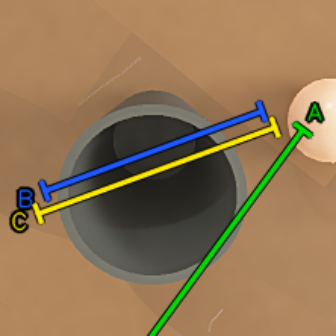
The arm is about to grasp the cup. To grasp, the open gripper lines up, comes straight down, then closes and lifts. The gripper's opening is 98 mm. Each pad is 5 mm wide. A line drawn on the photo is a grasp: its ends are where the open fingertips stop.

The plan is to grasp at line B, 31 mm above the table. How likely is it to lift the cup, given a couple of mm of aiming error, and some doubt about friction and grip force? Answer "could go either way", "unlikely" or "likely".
likely
